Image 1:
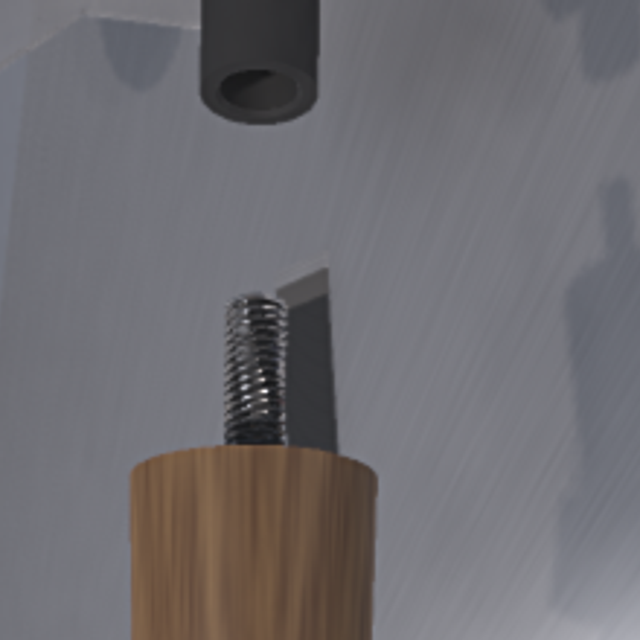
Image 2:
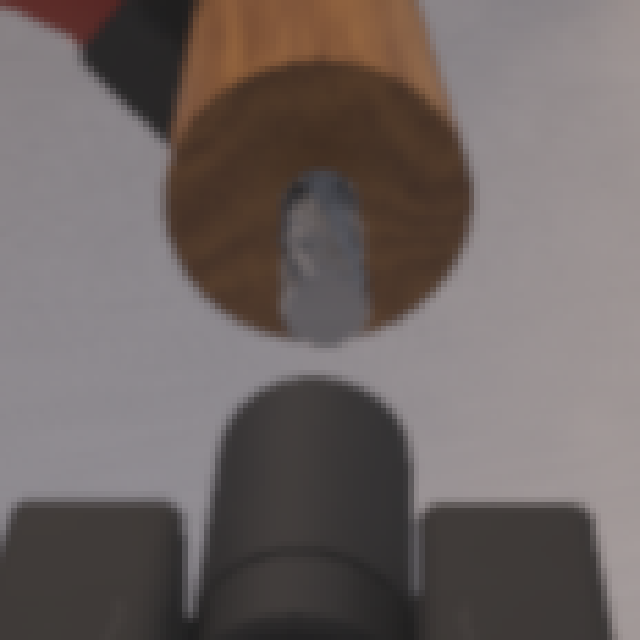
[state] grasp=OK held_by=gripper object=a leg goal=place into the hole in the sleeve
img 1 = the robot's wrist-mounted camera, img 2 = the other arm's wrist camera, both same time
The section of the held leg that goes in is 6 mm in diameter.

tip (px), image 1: (255,305)
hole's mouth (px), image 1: (258,94)
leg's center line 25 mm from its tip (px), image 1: (253,564)
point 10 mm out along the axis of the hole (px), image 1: (257,200)
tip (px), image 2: (325,312)
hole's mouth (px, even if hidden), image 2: (314,463)
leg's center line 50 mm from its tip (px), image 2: (309,48)
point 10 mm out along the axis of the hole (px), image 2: (320,382)
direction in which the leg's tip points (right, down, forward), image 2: [0.04, 0.38, -0.92]
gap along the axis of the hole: 20.0 mm
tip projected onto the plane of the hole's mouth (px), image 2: (314,463)
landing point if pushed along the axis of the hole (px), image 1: (258,94)
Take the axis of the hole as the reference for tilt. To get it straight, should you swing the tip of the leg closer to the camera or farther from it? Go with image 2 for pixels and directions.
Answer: closer
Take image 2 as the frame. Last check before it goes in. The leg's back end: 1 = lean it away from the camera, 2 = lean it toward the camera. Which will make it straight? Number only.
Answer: 1
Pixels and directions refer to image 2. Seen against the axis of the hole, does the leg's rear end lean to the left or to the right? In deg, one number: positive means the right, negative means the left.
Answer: -3
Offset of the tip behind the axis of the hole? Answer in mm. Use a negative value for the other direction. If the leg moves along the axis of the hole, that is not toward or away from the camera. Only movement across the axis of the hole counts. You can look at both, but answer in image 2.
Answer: 0.0
